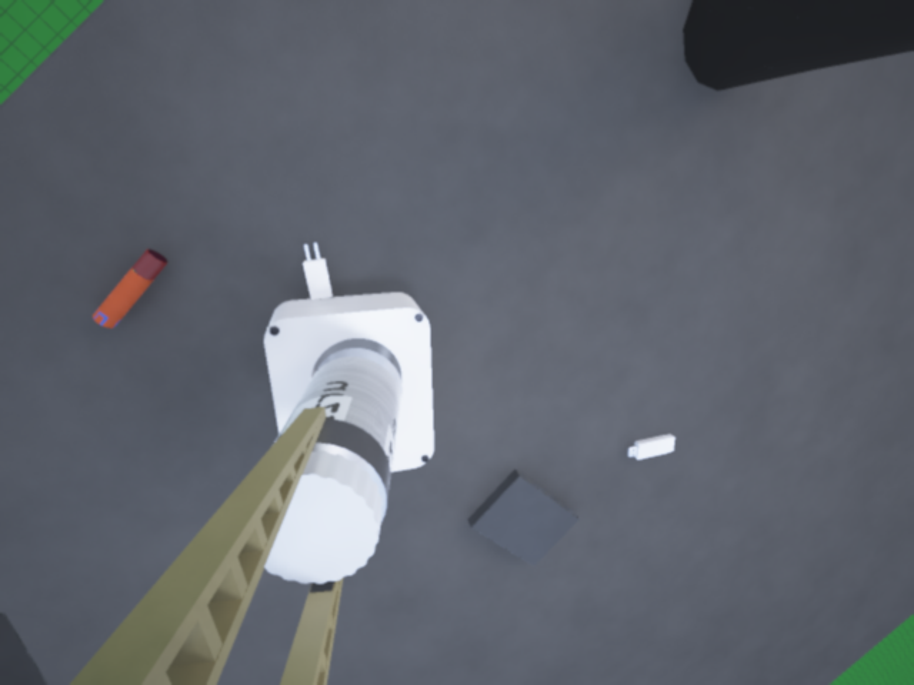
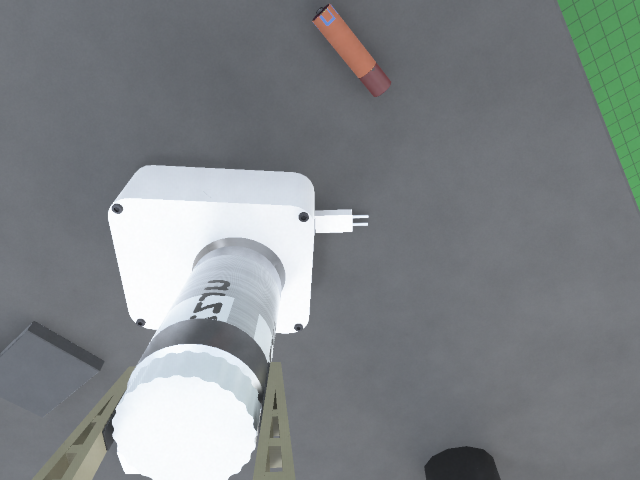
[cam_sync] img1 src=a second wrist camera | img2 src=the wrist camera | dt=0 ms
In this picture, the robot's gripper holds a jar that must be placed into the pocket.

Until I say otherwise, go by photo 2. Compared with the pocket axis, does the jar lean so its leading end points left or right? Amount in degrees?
right, 3°
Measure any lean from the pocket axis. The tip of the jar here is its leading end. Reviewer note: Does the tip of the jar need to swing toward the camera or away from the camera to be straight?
The tip needs to swing 12° toward the camera.
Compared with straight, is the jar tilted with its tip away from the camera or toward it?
It's tilted with its tip away from the camera.
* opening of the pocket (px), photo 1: [357, 380]
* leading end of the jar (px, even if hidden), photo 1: [358, 387]
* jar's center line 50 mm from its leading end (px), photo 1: [339, 442]
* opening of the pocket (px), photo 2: [239, 276]
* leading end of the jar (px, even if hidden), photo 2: [236, 286]
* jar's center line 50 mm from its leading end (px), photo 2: [216, 343]
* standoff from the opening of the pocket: 8.4 mm
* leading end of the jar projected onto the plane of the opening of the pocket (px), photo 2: [238, 275]
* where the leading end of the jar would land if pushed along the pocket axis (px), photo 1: [357, 380]
